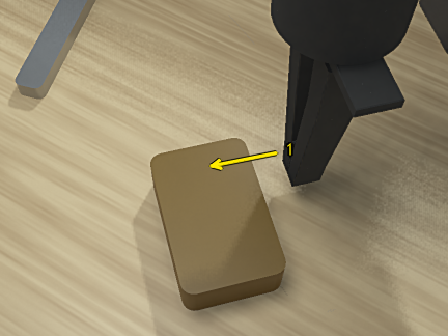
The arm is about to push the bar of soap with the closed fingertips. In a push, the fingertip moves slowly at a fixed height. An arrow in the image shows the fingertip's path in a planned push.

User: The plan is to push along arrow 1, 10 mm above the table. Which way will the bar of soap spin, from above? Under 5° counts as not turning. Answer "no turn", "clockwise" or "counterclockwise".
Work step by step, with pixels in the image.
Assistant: The push goes from [275, 153] to [212, 165].
In the image, it goes mostly left.
The center of mass is at [215, 221].
The push's line passes above the center of mass.
Pushing left, above the center of mass, turns it counterclockwise.
Answer: counterclockwise
